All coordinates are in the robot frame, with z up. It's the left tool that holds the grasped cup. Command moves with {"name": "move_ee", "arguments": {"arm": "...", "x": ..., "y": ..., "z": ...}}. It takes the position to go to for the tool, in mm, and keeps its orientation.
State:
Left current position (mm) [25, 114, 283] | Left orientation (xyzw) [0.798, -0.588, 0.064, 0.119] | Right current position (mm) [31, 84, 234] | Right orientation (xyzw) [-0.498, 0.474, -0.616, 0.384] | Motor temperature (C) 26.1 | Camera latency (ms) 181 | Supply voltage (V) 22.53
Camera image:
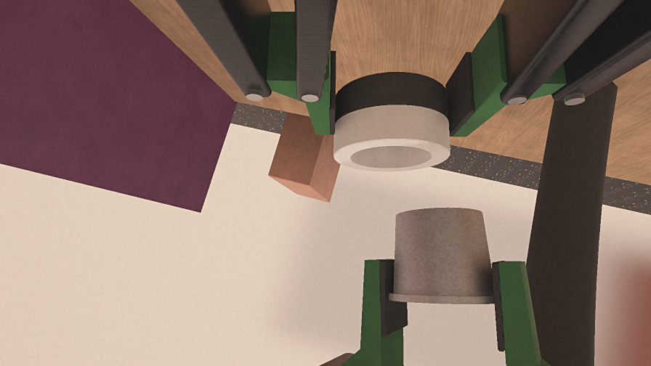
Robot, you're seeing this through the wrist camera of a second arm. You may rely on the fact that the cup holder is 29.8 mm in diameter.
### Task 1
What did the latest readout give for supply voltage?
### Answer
22.53 V

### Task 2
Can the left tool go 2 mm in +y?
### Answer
{"name": "move_ee", "arguments": {"arm": "left", "x": 25, "y": 116, "z": 283}}
